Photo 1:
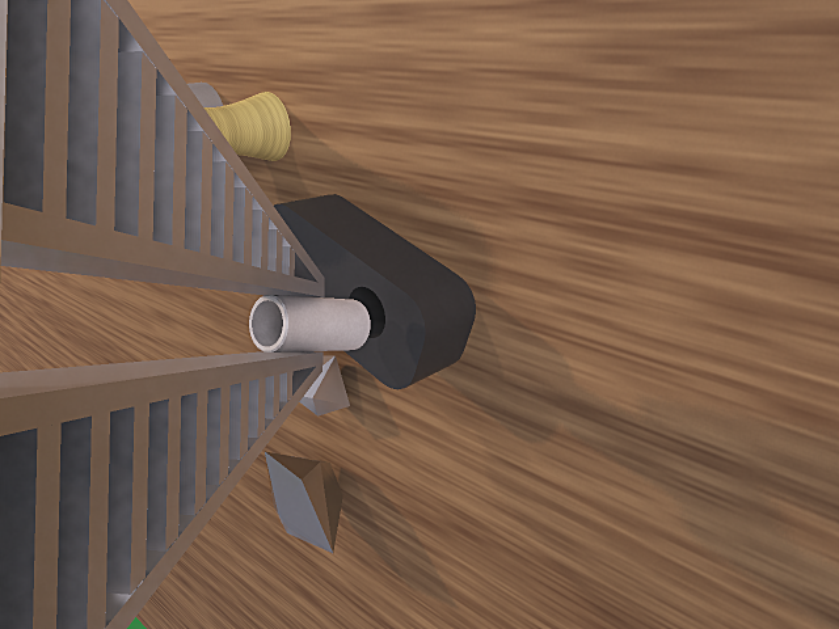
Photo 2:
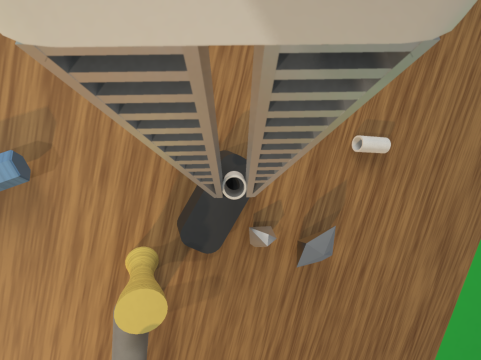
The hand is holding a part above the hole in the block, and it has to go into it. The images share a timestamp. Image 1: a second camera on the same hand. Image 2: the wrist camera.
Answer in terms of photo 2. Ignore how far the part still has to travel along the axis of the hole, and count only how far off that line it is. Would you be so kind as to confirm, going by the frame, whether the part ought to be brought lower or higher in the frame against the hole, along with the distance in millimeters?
Lower, 6.1 mm
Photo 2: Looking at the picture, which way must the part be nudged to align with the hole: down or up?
Down
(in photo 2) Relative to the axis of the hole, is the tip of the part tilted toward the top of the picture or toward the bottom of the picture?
down
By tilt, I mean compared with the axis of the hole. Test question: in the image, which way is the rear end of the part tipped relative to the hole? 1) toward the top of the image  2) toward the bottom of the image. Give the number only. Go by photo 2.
1
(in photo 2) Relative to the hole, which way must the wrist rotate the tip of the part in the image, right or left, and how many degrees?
Left, 17 degrees
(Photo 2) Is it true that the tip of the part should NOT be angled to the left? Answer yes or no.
no
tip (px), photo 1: (351, 324)
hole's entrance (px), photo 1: (366, 312)
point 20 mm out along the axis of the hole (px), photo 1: (313, 331)
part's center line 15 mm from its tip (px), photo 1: (311, 324)
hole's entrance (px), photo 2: (229, 186)
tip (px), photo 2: (234, 181)
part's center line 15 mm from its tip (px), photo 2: (234, 184)
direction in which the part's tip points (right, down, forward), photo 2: [-0.02, -0.10, 0.99]
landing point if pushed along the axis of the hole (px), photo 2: (229, 178)
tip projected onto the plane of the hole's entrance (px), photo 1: (380, 313)
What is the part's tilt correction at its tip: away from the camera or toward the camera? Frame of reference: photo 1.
The tip needs 11° toward the camera.
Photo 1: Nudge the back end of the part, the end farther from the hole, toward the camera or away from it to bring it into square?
Away from it
